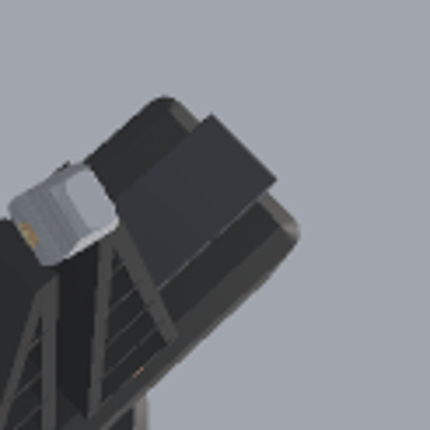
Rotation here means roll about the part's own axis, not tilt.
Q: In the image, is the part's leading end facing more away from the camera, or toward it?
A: Toward
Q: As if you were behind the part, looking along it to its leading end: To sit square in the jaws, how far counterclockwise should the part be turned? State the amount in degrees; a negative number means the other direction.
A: -11
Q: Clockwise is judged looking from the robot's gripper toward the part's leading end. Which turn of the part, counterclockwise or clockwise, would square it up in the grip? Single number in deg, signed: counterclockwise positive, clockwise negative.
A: -11
